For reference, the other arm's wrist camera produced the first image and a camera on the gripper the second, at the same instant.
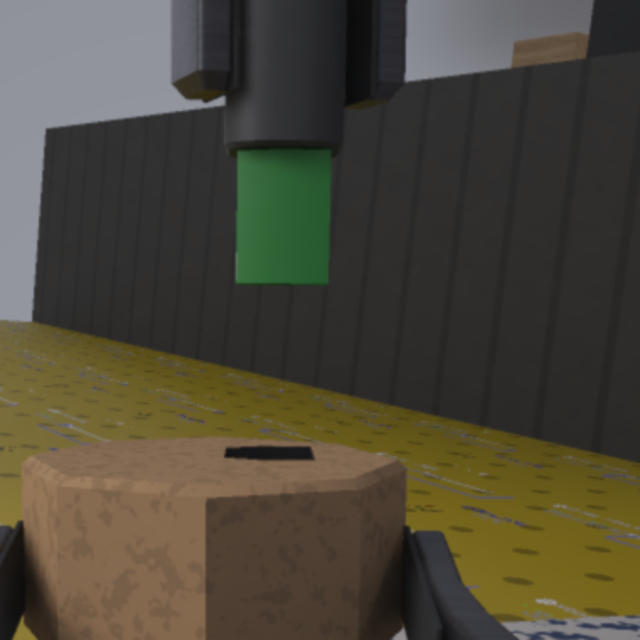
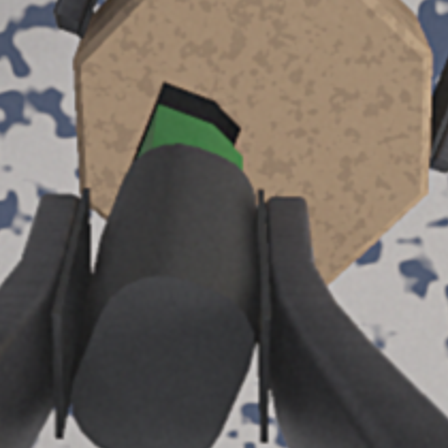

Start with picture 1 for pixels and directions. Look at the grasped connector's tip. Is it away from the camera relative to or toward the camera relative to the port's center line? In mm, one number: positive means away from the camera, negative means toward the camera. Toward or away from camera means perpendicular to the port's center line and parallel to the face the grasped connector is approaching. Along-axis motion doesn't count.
-4
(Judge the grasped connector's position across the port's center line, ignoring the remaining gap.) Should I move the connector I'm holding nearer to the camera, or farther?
I should move it farther.
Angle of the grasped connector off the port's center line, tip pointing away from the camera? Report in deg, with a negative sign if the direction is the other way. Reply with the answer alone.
0
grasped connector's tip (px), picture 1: (280, 285)
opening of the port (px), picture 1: (268, 452)
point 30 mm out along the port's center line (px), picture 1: (271, 224)
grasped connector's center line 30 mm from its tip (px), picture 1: (285, 42)
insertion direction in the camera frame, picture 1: [-0.01, 0.99, 0.14]
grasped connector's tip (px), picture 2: (181, 177)
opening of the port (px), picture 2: (184, 149)
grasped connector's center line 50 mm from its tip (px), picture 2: (162, 368)
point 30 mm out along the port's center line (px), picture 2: (177, 235)
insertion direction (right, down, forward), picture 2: [0.05, -0.34, 0.94]
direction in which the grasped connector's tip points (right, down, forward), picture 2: [0.05, -0.34, 0.94]
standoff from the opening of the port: 22 mm
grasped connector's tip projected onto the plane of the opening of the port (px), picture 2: (186, 120)
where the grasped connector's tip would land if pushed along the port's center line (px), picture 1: (278, 456)
